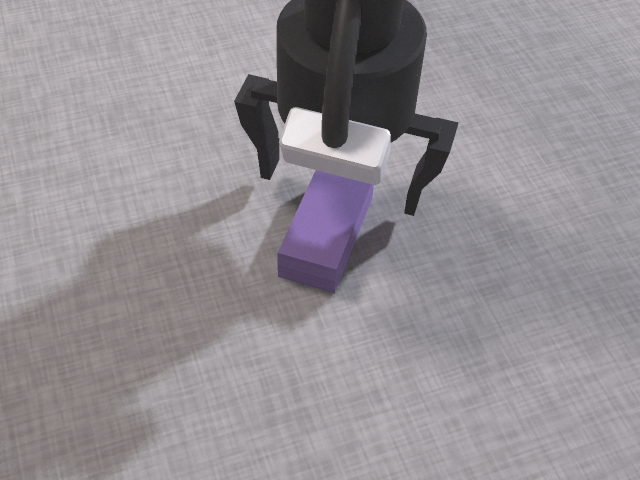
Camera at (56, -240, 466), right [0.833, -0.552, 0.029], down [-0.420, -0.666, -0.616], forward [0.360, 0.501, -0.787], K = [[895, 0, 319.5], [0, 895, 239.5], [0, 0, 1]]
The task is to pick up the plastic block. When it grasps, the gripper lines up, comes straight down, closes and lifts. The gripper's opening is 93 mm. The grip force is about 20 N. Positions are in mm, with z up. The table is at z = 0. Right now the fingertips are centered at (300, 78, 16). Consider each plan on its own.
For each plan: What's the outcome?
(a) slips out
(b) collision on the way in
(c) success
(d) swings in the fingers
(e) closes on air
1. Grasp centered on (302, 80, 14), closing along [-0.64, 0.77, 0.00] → c
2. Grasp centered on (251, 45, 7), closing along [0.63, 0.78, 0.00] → b
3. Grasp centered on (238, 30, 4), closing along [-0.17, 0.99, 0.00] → a
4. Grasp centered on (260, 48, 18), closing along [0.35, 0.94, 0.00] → b
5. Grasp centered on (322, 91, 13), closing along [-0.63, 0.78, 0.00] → e
